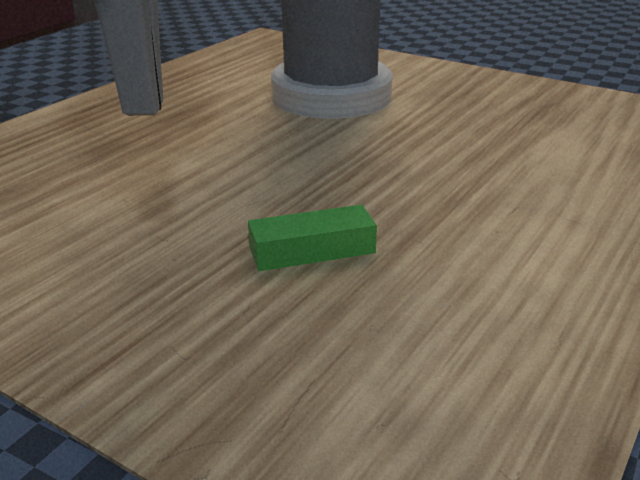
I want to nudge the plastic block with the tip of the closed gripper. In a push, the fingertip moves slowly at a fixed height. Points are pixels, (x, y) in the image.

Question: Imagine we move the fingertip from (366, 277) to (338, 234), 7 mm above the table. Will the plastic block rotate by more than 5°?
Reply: Yes
